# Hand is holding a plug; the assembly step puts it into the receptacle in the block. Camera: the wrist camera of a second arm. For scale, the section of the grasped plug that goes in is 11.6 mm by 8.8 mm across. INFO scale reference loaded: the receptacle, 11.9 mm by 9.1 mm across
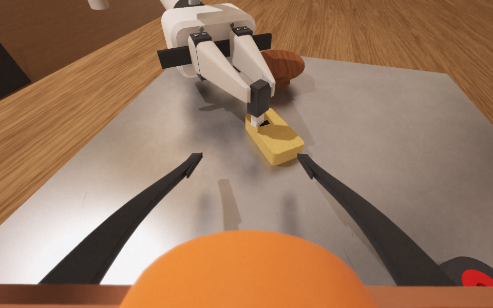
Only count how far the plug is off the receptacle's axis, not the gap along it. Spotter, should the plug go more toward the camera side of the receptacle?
No
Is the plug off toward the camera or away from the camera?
toward the camera
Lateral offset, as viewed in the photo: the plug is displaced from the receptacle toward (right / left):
Left
